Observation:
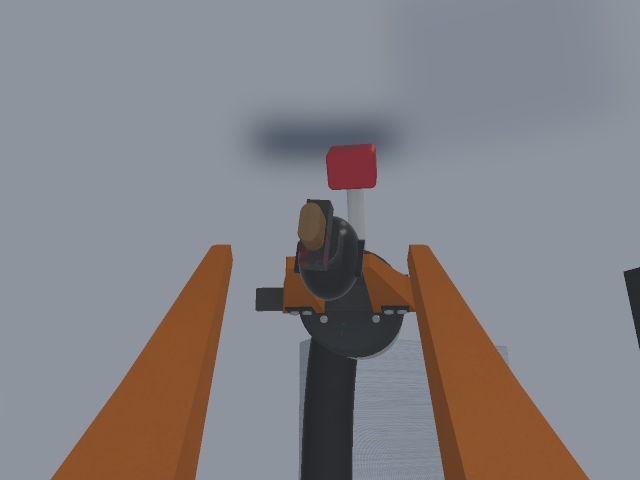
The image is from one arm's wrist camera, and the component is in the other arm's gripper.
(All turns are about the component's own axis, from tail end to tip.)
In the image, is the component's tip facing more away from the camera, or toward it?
Toward
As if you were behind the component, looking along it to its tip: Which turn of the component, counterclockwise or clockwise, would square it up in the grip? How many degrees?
5.9° clockwise
